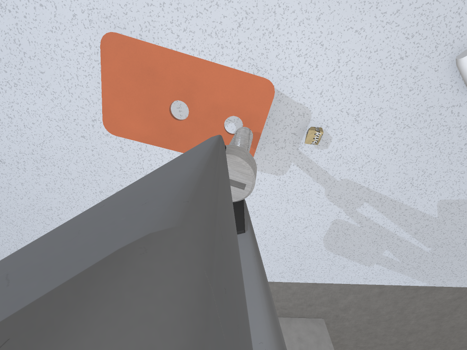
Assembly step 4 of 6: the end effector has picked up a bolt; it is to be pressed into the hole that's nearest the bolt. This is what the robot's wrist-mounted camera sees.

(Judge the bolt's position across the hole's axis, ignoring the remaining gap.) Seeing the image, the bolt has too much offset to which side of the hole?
The right
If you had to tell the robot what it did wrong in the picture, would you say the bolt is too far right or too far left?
I'd say it's too far right.
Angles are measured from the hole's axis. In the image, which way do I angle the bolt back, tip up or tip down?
Tip down
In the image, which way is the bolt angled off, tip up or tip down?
Tip up
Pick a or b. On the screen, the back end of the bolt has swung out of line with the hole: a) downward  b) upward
a
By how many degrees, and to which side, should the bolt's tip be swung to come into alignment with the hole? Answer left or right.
8 degrees, left
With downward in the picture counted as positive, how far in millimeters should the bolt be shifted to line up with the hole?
-6 mm
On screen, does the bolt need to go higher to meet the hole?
Yes
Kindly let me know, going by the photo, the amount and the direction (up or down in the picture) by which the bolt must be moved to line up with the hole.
Up, 6 mm
